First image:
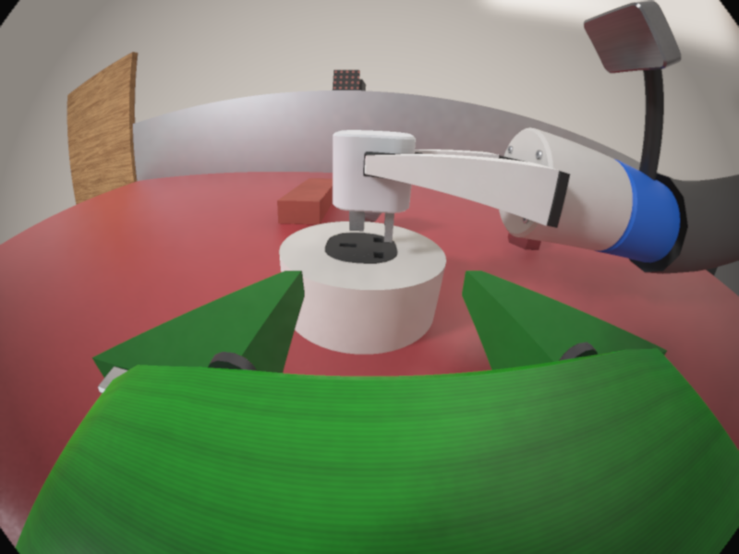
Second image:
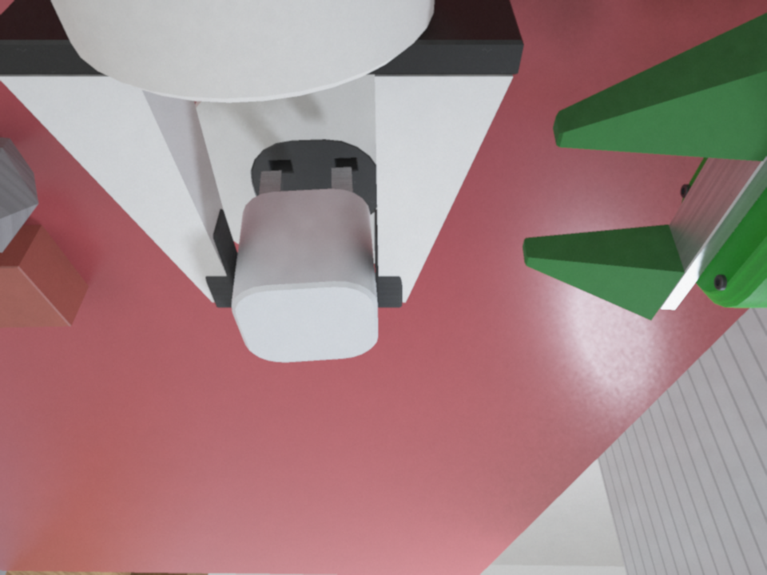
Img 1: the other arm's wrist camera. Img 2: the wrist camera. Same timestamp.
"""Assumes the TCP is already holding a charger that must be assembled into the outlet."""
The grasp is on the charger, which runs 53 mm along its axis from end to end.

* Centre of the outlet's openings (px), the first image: [361, 245]
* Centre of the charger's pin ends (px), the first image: [370, 230]
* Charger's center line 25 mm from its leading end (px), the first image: [372, 186]
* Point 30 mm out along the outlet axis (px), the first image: [364, 192]
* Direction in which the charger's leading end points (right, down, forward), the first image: [-0.04, 0.84, 0.54]
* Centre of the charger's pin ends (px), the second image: [310, 195]
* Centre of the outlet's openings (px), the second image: [317, 187]
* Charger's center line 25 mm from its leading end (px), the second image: [309, 251]
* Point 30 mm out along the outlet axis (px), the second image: [309, 250]
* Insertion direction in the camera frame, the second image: [0.00, -0.79, 0.62]
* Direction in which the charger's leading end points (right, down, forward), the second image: [-0.08, -0.80, 0.60]
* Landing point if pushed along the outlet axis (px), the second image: [312, 177]
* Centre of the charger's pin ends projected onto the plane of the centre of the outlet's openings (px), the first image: [369, 245]
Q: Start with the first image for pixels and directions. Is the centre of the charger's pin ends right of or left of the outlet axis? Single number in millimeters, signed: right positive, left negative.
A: 4
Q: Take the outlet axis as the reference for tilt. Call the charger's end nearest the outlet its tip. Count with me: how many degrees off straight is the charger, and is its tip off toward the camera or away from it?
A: 4.3 degrees, away from the camera.
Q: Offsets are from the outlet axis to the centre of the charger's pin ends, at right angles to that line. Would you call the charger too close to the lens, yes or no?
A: No
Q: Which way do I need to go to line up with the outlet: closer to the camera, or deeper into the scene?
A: Closer to the camera.
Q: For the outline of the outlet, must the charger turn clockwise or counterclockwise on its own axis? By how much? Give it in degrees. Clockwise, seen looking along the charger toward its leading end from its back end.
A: 2.3 degrees counterclockwise
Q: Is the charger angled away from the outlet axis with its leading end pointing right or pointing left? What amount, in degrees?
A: 1.5 degrees right
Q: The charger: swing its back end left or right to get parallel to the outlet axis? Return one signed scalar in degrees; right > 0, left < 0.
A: 1.5
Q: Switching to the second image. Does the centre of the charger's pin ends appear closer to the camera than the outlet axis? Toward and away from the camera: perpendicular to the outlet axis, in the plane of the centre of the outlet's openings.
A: Yes
